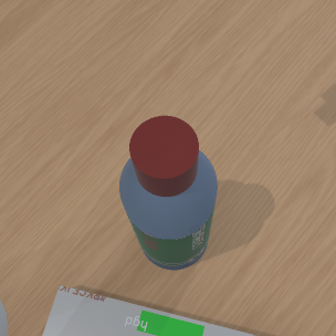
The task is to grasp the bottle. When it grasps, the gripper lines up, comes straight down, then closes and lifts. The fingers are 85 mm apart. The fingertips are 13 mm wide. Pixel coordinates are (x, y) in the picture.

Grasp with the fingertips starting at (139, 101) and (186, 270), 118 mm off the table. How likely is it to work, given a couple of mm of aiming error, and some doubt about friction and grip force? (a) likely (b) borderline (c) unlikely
a
